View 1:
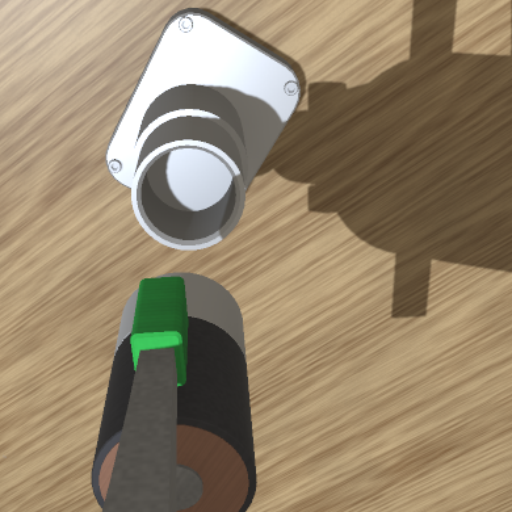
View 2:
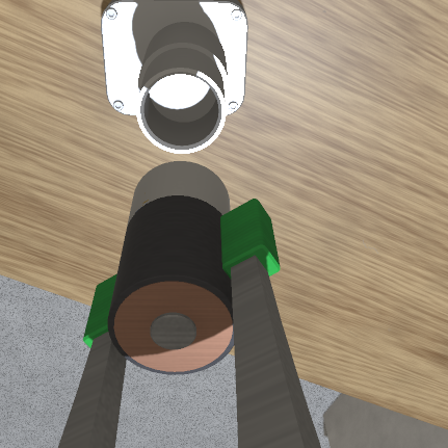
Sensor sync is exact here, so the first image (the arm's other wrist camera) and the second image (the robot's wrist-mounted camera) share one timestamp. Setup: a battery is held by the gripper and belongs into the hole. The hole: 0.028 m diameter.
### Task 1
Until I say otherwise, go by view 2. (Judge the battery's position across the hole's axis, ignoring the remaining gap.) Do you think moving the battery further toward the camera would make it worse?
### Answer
Yes
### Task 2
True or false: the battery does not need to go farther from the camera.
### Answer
False
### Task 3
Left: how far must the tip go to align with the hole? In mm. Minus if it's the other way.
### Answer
2.2
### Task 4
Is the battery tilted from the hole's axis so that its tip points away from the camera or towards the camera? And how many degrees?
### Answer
0°
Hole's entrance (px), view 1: [188, 197]
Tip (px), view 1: [182, 326]
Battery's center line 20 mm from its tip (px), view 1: [179, 378]
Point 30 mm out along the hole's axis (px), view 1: [186, 237]
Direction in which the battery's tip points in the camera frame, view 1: [0.00, -0.54, 0.84]
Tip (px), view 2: [181, 204]
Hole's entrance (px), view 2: [181, 112]
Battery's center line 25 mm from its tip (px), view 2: [178, 257]
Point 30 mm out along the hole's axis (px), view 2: [178, 145]
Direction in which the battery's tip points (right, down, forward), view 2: [0.00, -0.54, 0.84]
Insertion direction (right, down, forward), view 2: [0.00, -0.54, 0.84]
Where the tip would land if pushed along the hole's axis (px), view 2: [187, 109]
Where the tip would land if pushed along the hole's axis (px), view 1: [188, 206]
